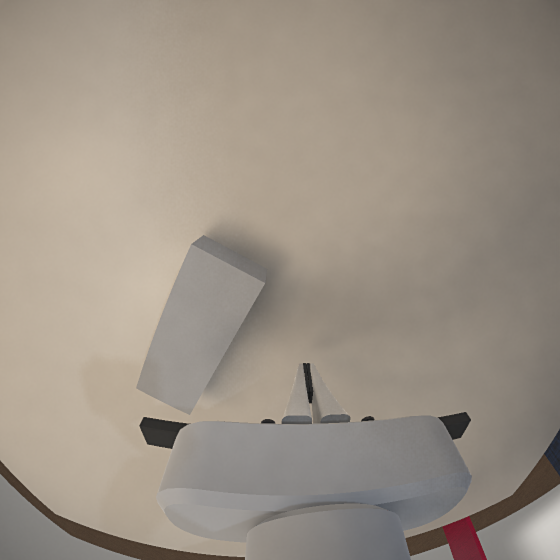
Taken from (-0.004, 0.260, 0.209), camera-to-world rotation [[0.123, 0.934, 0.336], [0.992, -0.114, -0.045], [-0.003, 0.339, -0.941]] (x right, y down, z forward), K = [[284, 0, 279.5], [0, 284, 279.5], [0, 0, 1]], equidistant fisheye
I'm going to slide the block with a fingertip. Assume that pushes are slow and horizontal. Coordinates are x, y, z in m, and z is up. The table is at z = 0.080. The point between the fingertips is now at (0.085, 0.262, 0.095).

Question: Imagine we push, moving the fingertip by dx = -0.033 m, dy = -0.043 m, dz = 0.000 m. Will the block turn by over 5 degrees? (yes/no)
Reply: yes
